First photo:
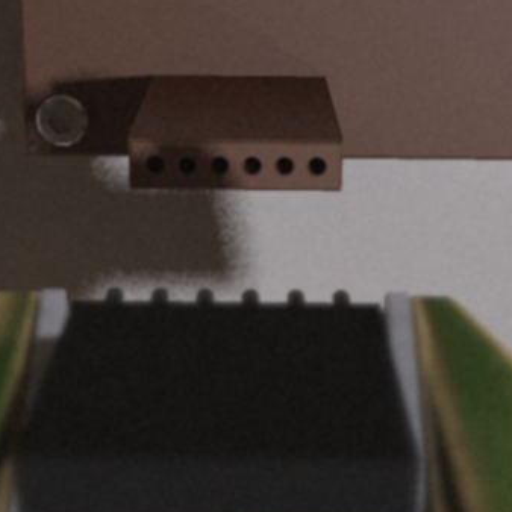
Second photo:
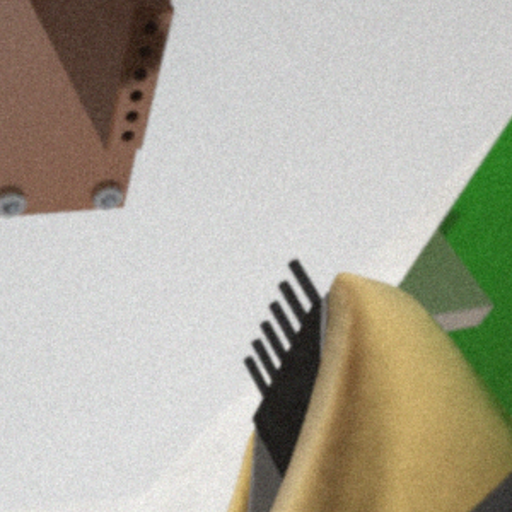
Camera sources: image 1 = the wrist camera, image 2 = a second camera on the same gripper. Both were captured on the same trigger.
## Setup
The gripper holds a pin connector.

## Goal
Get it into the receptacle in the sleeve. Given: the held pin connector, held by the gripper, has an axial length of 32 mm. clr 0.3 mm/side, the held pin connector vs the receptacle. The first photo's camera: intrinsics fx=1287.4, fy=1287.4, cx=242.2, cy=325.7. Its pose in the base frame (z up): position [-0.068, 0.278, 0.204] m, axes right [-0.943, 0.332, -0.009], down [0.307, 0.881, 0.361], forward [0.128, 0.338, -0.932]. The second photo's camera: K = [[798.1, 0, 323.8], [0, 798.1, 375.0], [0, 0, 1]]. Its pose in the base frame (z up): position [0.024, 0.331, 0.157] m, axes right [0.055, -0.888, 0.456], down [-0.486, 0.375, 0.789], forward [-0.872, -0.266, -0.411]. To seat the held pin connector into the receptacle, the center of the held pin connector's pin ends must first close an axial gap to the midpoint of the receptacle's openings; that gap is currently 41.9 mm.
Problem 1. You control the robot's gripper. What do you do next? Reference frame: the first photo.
It's lined up and straight, so slide it straight in.
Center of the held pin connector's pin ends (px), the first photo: [227, 296]
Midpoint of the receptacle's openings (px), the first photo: [235, 165]
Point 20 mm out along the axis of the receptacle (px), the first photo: [232, 218]
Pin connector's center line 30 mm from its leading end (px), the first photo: [217, 479]
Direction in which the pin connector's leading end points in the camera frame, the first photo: [0.01, -0.36, 0.93]
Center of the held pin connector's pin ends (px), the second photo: [269, 314]
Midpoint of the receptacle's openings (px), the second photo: [139, 85]
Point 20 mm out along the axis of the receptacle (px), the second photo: [195, 185]
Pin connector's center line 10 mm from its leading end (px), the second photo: [307, 381]
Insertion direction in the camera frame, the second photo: [-0.46, -0.79, 0.41]
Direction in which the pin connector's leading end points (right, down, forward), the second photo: [-0.46, -0.79, 0.41]
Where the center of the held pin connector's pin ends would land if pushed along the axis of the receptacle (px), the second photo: [140, 85]
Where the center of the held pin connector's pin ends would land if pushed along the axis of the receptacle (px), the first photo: [235, 164]
